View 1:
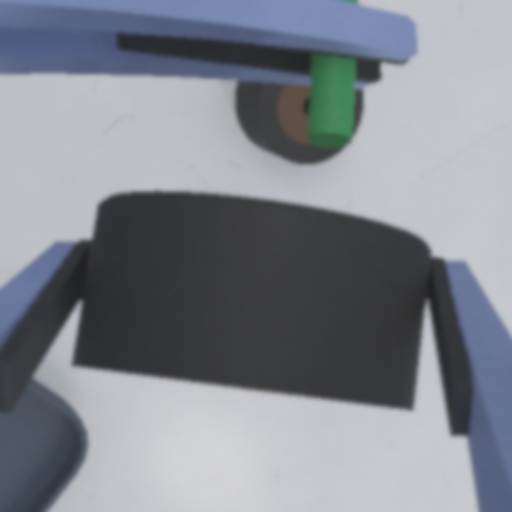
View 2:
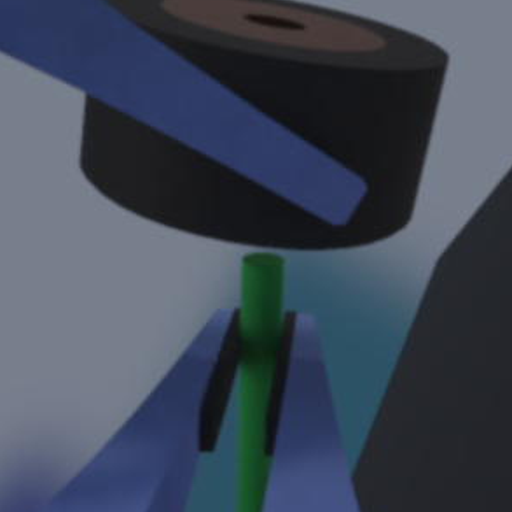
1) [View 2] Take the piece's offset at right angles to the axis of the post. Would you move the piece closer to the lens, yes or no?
No
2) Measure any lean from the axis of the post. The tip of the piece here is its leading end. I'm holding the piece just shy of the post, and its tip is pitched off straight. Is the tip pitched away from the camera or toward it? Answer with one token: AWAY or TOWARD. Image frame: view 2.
AWAY
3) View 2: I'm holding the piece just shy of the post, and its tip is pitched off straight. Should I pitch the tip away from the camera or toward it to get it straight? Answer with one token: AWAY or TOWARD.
TOWARD
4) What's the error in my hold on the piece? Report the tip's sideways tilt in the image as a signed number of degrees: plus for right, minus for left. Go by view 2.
-7°
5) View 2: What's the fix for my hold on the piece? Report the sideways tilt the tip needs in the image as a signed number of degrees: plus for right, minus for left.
7°
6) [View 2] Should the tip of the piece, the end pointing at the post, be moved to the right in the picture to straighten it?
Yes
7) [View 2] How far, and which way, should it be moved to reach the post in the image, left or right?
2.4 mm right
